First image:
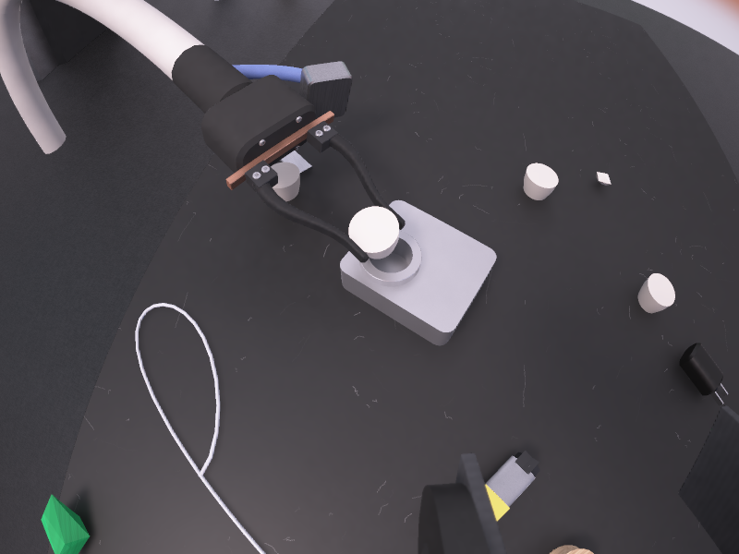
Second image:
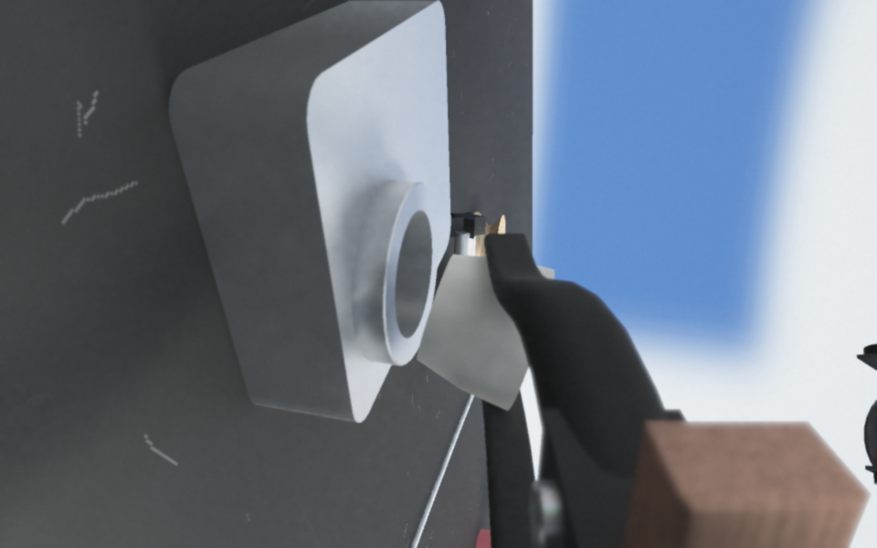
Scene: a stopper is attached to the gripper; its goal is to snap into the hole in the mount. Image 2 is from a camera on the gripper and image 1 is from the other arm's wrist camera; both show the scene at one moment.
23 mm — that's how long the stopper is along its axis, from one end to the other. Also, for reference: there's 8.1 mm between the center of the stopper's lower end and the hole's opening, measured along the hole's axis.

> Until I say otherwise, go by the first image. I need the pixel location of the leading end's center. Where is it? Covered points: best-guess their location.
(377, 242)
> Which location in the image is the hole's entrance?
(390, 253)
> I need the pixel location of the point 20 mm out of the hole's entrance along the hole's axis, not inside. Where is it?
(392, 238)
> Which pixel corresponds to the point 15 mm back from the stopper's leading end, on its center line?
(375, 233)
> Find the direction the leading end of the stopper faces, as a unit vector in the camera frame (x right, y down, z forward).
[0.14, 0.30, 0.94]
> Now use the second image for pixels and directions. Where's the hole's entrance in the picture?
(415, 274)
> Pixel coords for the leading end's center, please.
(435, 306)
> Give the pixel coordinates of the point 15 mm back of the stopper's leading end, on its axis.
(496, 327)
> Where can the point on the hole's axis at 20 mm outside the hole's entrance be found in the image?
(493, 282)
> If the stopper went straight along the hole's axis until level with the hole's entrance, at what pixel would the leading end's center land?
(403, 302)
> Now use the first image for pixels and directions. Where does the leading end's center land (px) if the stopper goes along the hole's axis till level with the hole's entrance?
(377, 248)
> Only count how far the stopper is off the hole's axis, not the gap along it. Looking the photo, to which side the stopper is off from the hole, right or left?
Left
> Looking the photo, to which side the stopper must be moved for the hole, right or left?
Right
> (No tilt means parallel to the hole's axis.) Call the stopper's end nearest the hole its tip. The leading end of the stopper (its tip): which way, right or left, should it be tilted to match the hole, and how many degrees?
Left, 7.6°
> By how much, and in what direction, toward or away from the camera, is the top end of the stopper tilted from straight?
12.8° toward the camera
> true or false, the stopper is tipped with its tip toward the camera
false
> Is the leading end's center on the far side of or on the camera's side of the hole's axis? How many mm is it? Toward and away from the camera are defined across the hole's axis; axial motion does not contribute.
4.3 mm to the far side
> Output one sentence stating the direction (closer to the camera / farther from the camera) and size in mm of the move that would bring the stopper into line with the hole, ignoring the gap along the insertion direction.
Move it 4.3 mm closer to the camera.
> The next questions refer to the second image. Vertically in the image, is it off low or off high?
Low
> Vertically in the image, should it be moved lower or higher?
Higher
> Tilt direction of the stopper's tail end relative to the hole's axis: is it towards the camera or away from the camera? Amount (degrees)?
8.7° away
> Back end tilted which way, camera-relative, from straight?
Away from the camera.
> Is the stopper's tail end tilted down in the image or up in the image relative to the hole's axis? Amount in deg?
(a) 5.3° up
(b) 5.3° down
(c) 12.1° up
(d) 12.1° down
d
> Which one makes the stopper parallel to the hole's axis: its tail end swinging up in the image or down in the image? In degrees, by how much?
12.1° up
